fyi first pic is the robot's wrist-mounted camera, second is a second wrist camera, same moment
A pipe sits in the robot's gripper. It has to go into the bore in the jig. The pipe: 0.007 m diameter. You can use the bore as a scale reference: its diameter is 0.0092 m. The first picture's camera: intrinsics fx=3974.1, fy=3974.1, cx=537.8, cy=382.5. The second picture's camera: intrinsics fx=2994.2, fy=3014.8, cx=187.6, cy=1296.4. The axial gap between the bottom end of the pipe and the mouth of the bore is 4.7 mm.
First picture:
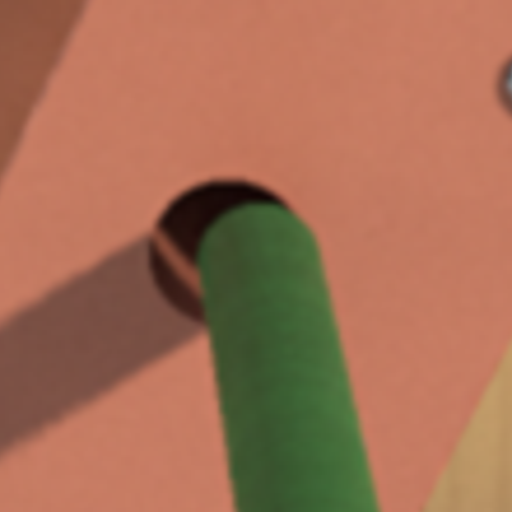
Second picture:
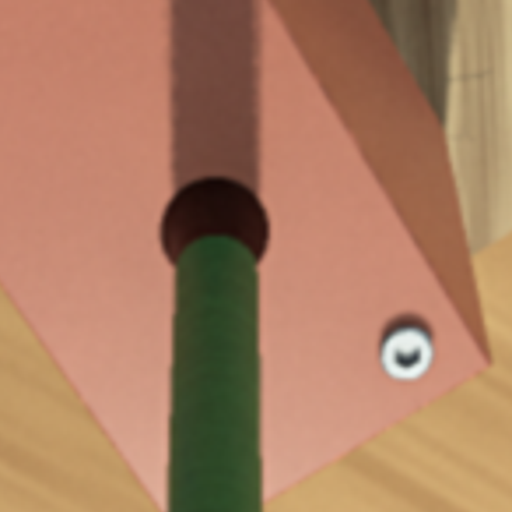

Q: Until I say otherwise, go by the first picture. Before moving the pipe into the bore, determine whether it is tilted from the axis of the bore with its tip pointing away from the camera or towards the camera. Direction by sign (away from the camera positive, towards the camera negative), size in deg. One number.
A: -1

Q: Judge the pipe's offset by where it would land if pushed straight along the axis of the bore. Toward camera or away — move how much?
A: 0.9 mm away from the camera.
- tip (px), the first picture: (259, 262)
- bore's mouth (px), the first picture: (227, 253)
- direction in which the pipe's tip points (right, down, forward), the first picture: [-0.13, -0.38, 0.92]
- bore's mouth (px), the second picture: (214, 232)
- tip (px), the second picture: (216, 277)
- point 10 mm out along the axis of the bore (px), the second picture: (216, 279)
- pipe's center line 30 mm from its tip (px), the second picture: (214, 441)
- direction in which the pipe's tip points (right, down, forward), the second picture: [0.01, -0.66, 0.75]
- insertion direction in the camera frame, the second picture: [-0.01, -0.65, 0.76]
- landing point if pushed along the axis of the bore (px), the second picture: (215, 255)
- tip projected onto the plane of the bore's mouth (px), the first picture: (256, 235)
